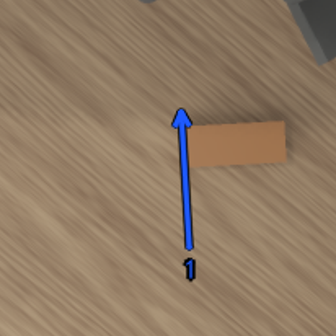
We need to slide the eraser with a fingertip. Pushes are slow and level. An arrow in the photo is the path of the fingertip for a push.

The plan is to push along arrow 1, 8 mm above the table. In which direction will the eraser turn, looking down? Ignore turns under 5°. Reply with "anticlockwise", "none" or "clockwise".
clockwise

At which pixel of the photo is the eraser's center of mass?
(232, 144)

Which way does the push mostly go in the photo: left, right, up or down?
up

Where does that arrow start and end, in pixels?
From (189, 247) to (181, 111)
